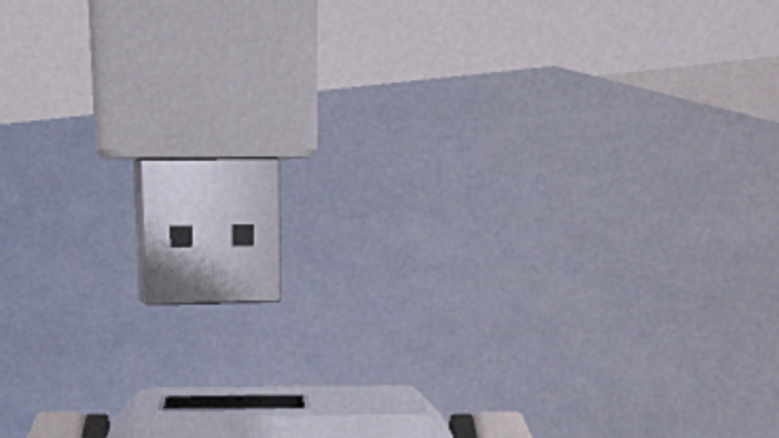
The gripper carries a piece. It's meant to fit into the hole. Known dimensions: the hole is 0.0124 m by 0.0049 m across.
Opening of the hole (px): (234, 402)
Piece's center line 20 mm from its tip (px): (203, 56)
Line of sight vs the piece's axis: 86°
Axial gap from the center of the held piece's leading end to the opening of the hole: 8 mm
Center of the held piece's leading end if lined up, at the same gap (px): (232, 306)
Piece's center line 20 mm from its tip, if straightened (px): (203, 55)
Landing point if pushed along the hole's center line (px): (212, 397)
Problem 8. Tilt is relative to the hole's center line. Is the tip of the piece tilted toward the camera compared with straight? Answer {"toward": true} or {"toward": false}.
{"toward": true}
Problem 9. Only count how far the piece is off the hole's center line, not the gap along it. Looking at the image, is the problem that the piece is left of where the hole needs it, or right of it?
It's left of it.
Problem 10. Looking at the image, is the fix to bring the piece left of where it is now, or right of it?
The fix is to bring it right.
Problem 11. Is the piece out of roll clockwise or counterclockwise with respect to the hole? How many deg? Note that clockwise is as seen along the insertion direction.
Counterclockwise, 11°
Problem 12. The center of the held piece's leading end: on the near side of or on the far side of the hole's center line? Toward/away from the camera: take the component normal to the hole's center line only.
Far side
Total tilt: 6°
